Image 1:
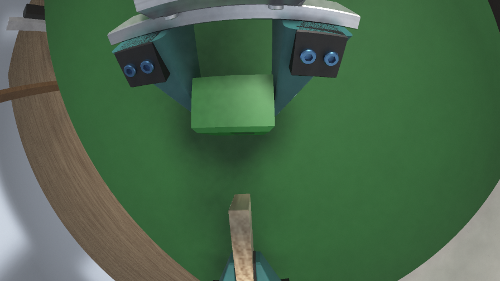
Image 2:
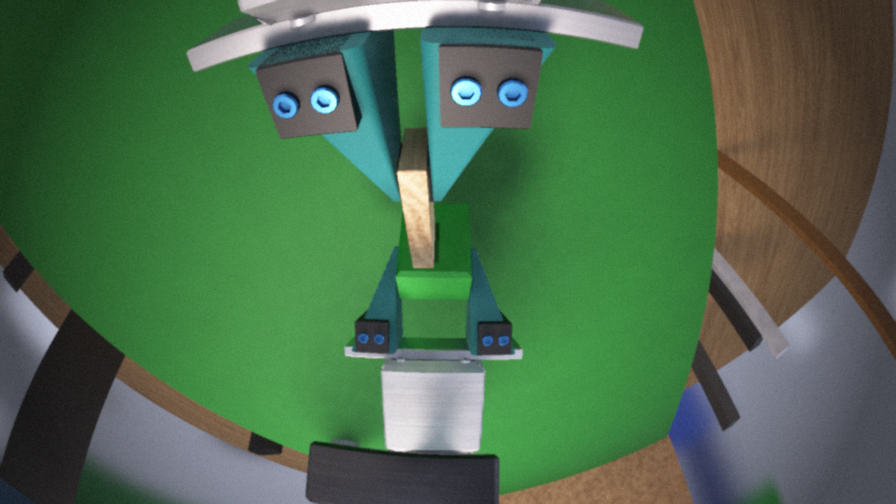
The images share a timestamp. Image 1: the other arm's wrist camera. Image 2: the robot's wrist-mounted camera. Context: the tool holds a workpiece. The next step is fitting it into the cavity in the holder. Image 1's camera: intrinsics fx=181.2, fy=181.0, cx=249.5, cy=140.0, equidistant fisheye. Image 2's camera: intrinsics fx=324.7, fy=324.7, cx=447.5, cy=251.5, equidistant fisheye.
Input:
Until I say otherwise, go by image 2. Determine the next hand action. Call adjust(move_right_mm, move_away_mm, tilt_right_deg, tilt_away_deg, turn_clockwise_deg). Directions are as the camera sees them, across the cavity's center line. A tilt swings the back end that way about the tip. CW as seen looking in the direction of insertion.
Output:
adjust(1.3, 22.9, 2, 0, 0)
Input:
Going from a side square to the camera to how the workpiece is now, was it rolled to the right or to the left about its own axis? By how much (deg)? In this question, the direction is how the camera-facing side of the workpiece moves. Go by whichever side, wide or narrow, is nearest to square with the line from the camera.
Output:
Left, 7°
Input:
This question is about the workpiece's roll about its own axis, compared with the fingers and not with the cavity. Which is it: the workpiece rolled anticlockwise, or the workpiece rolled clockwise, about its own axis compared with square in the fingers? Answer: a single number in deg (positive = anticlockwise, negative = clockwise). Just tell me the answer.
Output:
0
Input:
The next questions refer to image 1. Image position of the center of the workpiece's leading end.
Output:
(240,200)
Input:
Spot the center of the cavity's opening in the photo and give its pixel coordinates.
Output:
(243,133)
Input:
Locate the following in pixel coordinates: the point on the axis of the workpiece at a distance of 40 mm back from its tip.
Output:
(246,273)
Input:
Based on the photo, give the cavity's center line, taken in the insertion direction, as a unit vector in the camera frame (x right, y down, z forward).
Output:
[-0.02, -1.00, 0.00]
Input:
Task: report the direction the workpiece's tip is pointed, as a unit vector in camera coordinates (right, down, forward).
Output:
[-0.06, -1.00, 0.00]
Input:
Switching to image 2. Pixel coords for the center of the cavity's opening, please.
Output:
(427,241)
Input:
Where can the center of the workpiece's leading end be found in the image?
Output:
(424,245)
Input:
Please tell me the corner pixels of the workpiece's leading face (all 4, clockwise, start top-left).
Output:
(416,225), (434,224), (433,268), (413,268)
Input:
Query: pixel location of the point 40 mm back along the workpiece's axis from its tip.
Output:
(416,164)
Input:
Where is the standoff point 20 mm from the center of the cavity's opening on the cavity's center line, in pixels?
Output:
(426,215)
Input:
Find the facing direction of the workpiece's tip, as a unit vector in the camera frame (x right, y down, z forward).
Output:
[0.01, 0.57, 0.82]
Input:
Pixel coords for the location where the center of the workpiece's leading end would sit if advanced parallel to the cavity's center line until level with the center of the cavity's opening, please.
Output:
(426,282)
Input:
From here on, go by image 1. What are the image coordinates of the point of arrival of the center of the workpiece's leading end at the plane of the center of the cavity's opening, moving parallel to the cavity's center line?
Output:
(239,131)
